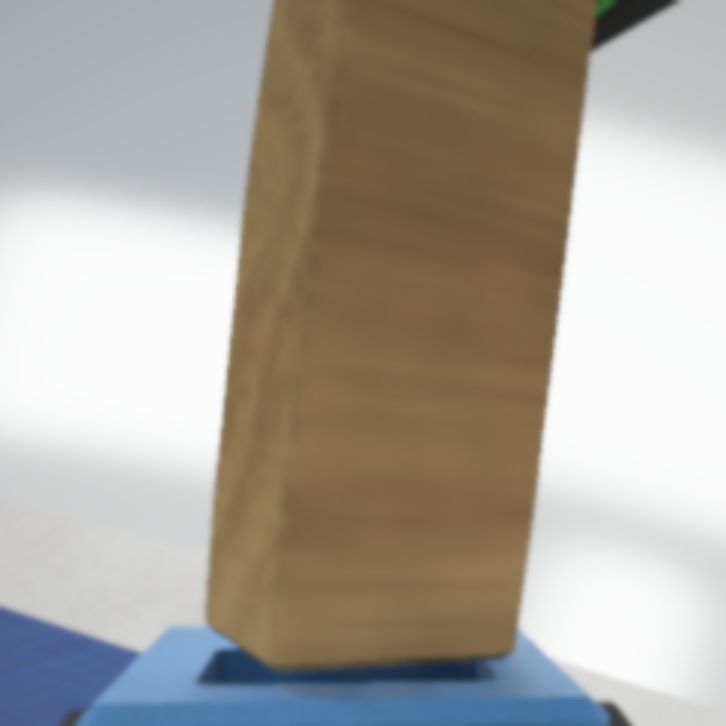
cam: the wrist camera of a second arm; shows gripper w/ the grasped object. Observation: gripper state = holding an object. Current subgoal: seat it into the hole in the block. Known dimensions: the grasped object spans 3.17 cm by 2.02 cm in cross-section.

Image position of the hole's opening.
[346, 663]
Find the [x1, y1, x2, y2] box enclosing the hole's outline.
[192, 644, 501, 686]
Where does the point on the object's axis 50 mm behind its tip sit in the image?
[409, 205]
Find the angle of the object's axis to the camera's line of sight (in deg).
76°
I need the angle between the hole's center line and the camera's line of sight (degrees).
78°
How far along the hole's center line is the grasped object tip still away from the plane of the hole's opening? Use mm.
2.0 mm
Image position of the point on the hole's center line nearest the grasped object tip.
[345, 645]
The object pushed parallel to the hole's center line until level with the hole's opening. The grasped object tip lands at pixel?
[359, 660]
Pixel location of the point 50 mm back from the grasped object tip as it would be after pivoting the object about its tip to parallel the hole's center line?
[359, 207]
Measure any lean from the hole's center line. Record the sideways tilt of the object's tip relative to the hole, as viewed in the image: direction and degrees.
Left, 6°
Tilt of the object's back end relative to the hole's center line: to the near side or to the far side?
Near side
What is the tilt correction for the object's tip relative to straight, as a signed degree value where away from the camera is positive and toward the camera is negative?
-3°
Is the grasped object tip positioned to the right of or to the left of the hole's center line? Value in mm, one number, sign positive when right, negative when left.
1.6
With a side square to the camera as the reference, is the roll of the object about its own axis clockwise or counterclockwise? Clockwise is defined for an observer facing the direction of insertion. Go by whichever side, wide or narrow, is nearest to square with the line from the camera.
Counterclockwise
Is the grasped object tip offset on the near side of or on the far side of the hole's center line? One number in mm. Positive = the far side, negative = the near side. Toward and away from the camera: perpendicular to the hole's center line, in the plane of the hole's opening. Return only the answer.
1.3
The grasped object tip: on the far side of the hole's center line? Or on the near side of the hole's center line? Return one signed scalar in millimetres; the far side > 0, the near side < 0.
1.3
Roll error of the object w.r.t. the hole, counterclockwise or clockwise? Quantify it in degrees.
Counterclockwise, 29°
